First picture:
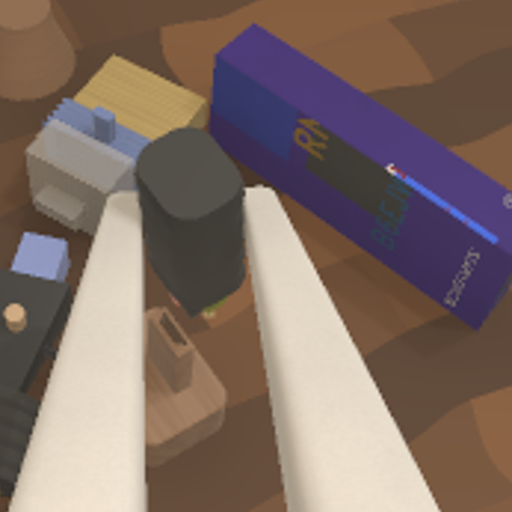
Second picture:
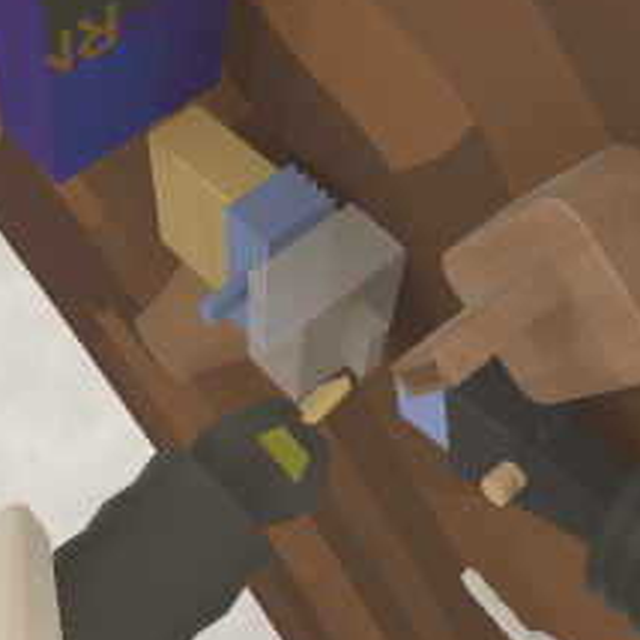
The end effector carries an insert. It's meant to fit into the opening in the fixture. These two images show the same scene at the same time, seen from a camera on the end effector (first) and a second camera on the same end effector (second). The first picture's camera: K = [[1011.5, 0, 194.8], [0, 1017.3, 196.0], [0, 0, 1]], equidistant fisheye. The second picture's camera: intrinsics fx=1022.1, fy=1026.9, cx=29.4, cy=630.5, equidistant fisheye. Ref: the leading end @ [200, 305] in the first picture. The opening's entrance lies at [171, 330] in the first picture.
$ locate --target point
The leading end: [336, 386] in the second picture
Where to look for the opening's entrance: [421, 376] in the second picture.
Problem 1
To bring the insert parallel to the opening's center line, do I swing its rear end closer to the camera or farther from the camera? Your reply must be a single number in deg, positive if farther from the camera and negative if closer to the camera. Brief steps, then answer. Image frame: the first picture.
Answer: Leading end at [200, 305]
50 mm back along its center line: [189, 186]
If it were straight, that would be at [214, 171]
The difference has a component of 15.7 px closer to the camera
At about 4.43 px/mm, that's 15.7 / 4.43 = 3.5 mm
Its rear end leans asin(3.5 / 50) = 4° that way, so its leading end points farther from the camera
Answer: 4

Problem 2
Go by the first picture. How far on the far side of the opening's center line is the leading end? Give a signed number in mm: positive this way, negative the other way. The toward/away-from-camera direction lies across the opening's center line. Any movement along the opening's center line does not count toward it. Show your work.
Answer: The first picture: leading end at [200, 305], opening at [171, 330]
The second picture: leading end at [336, 386], opening at [421, 376]
Let g be the gap along the axis, d the offset away from the first picture's camera, and s the offset to the right in the first picture
s ≈ 6.2 mm
In the first picture it looks 6.0 mm out along the axis: 0.47 g + 0.88 d - 0.02 s = 6.0
In the second picture it looks 8.3 mm out along the axis: 0.89 g + 0.32 d - 0.33 s = 8.3
Solving: g = 11.3 mm, d = 0.9 mm
Answer: 0.9

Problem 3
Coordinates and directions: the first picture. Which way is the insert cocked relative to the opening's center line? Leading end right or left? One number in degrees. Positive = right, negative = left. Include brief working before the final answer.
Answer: Leading end at [200, 305]
50 mm back along its center line: [189, 186]
If it were straight, that would be at [214, 171]
The difference has a component of 23.5 px left
At about 5.48 px/mm, that's 23.5 / 5.48 = 4.3 mm
Its rear end leans asin(4.3 / 50) = 5° that way, so its leading end points right
Answer: 5
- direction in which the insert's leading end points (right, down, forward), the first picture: [0.05, 0.52, 0.85]
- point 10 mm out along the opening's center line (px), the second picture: [362, 422]
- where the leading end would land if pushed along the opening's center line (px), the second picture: [405, 332]
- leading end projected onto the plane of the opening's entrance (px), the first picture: [198, 328]
